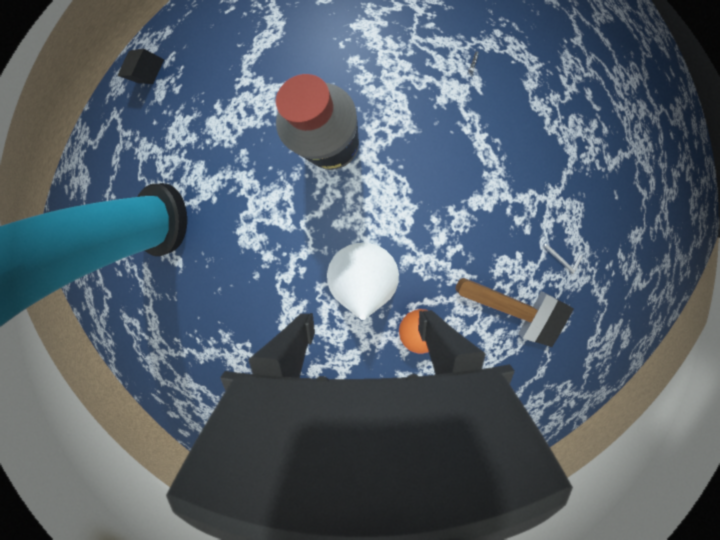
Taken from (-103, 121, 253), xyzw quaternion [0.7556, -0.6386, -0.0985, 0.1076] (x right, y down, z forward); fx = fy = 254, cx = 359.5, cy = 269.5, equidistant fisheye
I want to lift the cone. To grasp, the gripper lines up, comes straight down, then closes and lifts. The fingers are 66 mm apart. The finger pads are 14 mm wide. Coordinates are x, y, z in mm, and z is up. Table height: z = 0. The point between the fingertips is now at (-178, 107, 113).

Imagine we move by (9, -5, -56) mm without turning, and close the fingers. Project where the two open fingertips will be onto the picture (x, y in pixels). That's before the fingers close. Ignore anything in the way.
(333, 282) and (412, 280)

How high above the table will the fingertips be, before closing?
57 mm

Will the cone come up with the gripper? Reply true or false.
false

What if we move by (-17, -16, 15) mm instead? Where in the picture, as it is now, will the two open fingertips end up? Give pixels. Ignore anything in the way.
(333, 362) and (440, 357)

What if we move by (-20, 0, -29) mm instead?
(318, 327) and (404, 325)
